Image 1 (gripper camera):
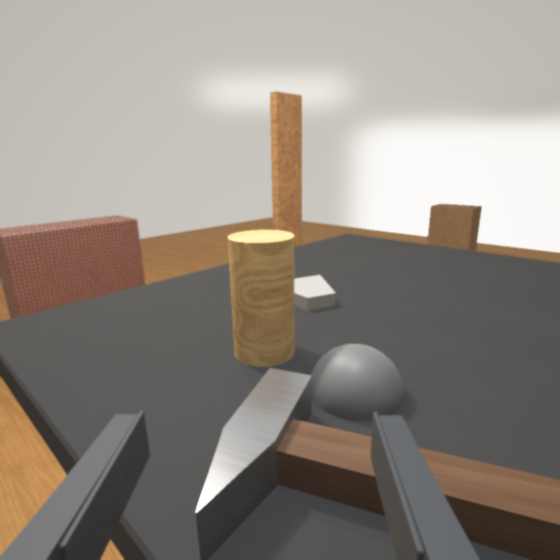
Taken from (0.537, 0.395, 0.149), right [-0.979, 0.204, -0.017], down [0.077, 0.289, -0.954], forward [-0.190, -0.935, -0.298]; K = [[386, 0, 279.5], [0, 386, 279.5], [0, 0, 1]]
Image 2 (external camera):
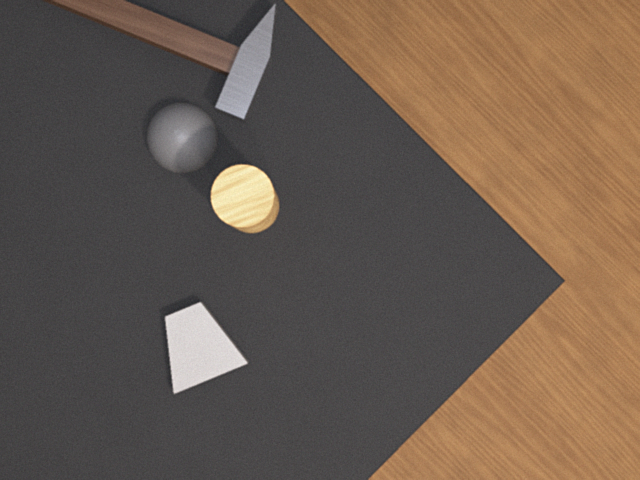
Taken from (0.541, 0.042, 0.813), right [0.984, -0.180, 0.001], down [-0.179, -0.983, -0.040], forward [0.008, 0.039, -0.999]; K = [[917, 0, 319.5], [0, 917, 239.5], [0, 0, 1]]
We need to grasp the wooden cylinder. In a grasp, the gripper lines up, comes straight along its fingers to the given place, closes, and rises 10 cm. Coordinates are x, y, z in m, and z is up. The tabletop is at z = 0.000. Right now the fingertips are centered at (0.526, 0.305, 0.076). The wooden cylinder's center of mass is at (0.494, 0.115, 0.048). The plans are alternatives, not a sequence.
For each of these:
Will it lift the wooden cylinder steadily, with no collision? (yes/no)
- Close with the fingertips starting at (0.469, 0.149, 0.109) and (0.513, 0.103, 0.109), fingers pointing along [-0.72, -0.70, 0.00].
no
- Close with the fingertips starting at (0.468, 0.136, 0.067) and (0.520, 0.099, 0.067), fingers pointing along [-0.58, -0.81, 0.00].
yes
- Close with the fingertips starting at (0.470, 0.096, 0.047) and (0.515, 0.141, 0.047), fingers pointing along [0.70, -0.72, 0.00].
yes
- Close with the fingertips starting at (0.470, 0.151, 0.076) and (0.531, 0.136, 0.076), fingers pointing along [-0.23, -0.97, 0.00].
no
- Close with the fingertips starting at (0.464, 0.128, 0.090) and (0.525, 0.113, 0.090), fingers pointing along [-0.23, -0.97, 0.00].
yes
